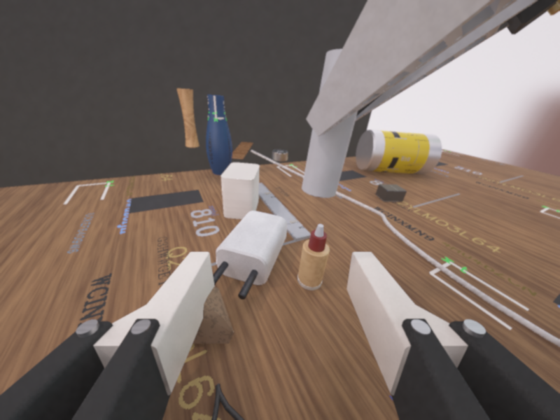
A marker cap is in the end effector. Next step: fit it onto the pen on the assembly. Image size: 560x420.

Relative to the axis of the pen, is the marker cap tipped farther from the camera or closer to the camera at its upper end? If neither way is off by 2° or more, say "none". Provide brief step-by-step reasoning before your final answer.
If it were straight, the marker cap would be seen about 67° from end-on
It's seen about 71° from end-on
Its upper end leans 71 - 67 = 4° farther from the camera, so its bottom points closer to the camera
=> Farther
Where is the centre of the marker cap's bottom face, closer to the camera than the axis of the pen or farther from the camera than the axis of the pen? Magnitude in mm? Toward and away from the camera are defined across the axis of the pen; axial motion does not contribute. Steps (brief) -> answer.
Bottom at (318, 191), pen at (320, 225)
Gap along the axis ≈ 29.3 mm
Pushed straight on, it lands at (307, 249)
Its miss has a component of 26.3 px closer to the camera
Scale that way ≈ 1.18 px/mm
Offset = 26.3 / 1.18 = 22.3 mm
=> 22.3 mm closer
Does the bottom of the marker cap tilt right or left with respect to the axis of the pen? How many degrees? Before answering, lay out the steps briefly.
Bottom at (318, 191)
20 mm back along its center line: (330, 136)
If it were straight, that would be at (328, 137)
The difference has a component of 2.1 px right
At about 3.0 px/mm, that's 2.1 / 3.0 = 0.7 mm
Its upper end leans asin(0.7 / 20) = 2° that way, so its bottom points left
=> 2° left
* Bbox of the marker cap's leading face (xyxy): [301, 185, 335, 198]
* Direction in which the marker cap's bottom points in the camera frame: [-0.13, 0.89, 0.43]
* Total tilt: 5°
